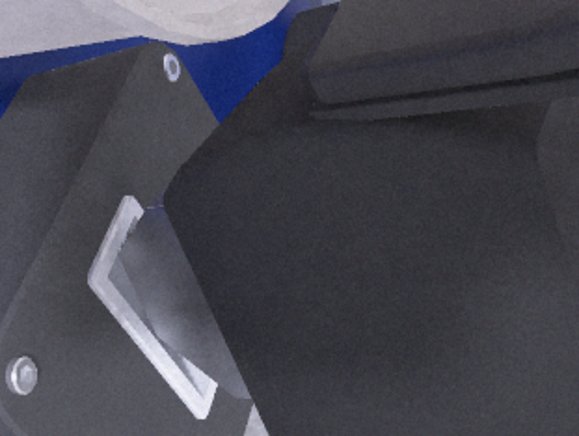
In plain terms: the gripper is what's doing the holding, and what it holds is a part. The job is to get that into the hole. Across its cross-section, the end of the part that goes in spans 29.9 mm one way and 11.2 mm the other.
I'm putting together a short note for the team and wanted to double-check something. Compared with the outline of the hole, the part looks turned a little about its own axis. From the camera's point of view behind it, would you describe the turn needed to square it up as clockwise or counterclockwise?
Counterclockwise
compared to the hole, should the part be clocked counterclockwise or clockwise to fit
counterclockwise
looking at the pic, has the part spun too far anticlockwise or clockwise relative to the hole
clockwise
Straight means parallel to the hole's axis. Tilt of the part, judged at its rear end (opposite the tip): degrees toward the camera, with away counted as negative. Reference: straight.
3°
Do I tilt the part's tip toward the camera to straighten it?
Yes.
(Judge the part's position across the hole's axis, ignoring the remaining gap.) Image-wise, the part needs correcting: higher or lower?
Lower
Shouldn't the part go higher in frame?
No
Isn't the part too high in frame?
Yes
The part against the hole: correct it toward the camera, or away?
away
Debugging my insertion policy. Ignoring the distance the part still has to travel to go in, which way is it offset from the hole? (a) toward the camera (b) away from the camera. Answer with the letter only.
a
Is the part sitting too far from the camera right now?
No
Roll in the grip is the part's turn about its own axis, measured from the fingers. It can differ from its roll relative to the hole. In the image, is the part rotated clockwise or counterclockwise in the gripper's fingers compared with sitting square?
clockwise
